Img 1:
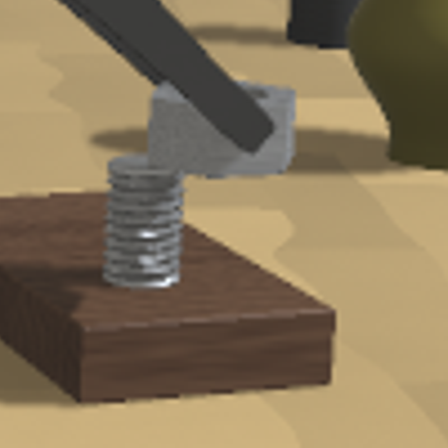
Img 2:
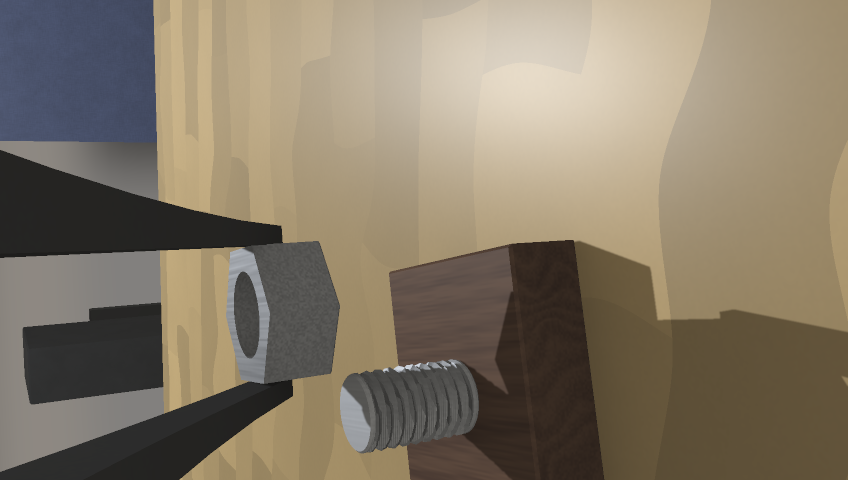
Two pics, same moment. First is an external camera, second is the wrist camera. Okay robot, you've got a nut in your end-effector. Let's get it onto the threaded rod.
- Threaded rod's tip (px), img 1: (146, 162)
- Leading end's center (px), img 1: (219, 162)
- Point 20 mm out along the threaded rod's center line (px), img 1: (152, 30)
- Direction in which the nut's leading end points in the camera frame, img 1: [0.01, 0.96, 0.27]
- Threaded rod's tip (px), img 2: (354, 413)
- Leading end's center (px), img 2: (312, 307)
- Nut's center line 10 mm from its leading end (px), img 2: (247, 314)
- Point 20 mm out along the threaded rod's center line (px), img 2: (218, 436)
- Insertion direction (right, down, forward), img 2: [0.87, -0.05, 0.49]
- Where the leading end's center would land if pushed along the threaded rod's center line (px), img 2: (333, 305)
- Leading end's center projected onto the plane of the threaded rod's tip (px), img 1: (218, 185)
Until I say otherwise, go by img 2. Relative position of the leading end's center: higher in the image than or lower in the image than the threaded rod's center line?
Higher
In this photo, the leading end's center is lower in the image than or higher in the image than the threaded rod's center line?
Higher
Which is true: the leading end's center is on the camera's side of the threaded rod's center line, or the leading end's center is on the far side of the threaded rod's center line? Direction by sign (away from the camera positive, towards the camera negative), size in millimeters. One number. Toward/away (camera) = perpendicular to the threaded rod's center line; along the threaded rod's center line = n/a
+3.5
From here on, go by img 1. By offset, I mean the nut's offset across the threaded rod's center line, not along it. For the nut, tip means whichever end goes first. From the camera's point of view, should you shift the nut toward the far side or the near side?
The far side
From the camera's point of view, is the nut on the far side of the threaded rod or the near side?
The near side
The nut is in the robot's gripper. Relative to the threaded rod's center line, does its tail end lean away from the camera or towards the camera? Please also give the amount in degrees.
Away, 1°
